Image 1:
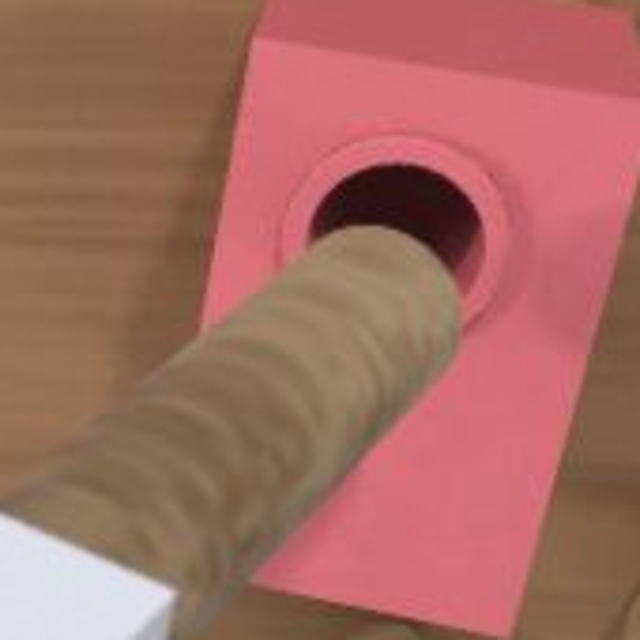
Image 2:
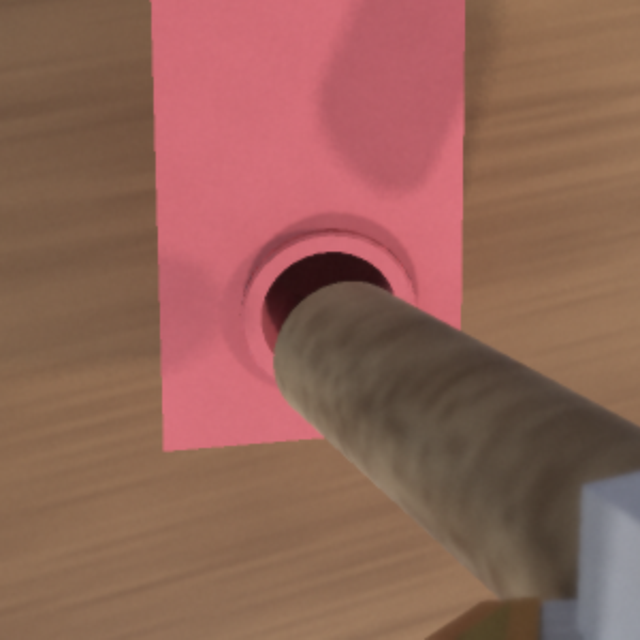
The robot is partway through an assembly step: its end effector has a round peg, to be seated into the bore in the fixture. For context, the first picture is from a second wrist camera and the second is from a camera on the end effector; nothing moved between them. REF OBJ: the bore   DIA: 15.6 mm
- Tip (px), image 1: x=374, y=312
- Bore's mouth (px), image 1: x=394, y=246
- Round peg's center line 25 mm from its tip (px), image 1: x=250, y=426
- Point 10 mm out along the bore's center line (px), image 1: x=391, y=286
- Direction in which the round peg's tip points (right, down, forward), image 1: [0.54, -0.37, 0.76]
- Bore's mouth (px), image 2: x=330, y=315
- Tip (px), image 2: x=344, y=351
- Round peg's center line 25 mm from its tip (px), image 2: x=448, y=425
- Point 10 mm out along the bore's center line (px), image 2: x=332, y=344
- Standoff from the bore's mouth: 14.8 mm
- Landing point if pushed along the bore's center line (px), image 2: x=339, y=309
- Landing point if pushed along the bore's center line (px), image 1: x=381, y=252

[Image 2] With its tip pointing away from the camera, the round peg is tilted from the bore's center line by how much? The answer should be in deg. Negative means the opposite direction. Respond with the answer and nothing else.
1.2

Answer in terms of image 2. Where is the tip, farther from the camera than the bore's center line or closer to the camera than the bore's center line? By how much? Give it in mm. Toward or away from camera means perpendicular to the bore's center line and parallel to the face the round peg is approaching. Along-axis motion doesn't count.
0.6 mm closer

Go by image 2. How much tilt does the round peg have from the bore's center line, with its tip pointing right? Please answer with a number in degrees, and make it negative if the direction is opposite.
-18.4
